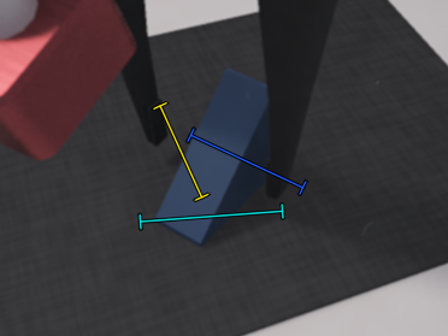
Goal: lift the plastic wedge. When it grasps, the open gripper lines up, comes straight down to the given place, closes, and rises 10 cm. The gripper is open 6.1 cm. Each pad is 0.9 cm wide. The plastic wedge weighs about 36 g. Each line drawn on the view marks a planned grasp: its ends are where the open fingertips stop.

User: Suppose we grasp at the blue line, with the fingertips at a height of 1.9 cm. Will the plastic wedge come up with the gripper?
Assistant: Yes.
